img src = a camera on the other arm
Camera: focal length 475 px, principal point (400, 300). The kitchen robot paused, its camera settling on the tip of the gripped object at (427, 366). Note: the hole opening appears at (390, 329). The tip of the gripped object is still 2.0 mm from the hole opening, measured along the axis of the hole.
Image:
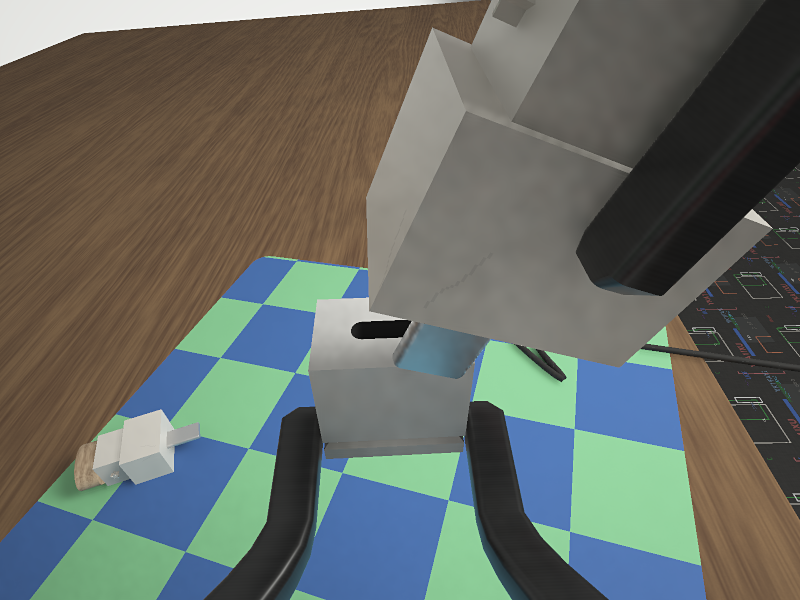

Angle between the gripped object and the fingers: 0°
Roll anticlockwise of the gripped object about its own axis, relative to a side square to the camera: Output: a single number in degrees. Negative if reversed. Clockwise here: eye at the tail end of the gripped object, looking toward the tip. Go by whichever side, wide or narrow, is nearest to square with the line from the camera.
+32
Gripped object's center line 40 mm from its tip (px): (630, 63)
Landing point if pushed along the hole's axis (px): (426, 376)
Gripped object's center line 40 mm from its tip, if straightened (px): (441, 19)
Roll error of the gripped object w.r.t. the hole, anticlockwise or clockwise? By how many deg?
Anticlockwise, 2°
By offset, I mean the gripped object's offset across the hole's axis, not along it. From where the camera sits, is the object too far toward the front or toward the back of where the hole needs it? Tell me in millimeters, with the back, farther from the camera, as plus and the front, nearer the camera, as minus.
-9.2 mm
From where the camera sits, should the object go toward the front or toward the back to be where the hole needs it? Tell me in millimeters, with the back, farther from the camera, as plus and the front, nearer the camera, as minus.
+9.2 mm
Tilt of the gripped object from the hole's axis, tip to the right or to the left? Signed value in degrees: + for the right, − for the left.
-22
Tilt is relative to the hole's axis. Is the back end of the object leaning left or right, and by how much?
Right, 22°
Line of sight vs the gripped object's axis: 46°
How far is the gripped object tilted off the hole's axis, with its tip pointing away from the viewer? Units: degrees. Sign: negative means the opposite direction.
+2
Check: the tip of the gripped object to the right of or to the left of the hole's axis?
Right
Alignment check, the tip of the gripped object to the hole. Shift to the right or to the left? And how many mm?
Left, 5.2 mm
